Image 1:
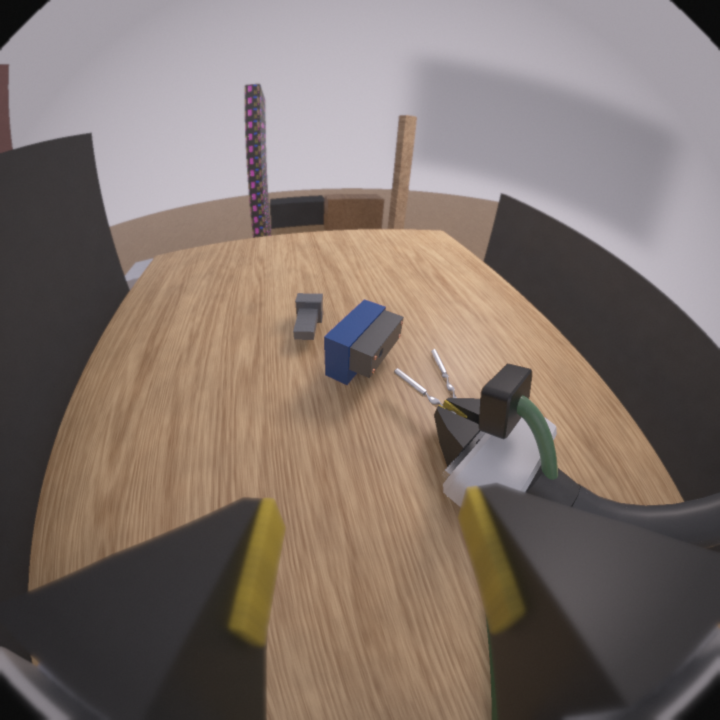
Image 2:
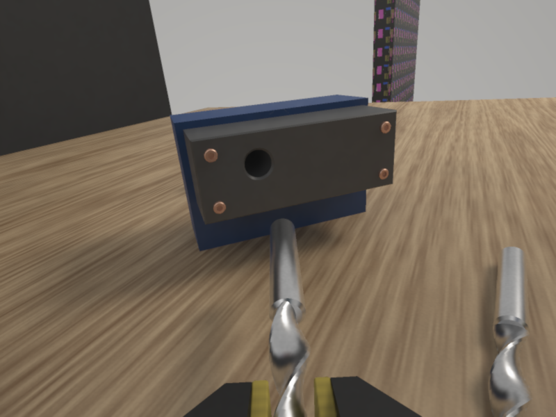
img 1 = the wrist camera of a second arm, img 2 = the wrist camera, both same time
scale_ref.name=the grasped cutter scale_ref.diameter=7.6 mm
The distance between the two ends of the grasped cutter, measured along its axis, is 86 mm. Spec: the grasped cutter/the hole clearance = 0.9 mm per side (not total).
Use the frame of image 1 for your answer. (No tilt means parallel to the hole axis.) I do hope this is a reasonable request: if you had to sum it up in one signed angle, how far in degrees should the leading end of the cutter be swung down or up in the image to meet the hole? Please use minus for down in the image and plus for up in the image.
-13°

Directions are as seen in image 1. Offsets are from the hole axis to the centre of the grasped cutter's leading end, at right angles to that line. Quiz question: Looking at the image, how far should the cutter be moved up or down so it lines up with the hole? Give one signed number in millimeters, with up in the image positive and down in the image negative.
+11 mm

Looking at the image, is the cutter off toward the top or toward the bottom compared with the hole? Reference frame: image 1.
It's off toward the bottom of the image.

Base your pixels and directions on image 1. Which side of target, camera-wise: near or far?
Far.

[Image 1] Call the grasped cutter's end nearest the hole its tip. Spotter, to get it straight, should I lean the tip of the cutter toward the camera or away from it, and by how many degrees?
Toward the camera, 13°
